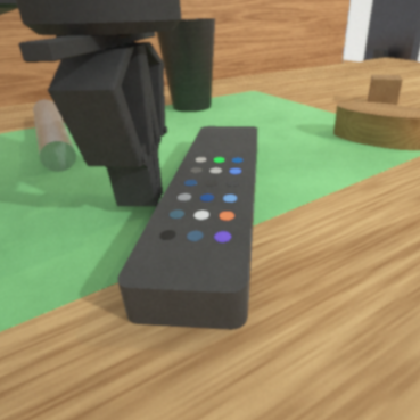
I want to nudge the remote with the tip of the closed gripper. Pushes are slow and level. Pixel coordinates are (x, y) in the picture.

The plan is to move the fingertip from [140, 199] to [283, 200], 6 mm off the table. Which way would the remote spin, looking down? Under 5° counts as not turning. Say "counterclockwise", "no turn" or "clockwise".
counterclockwise
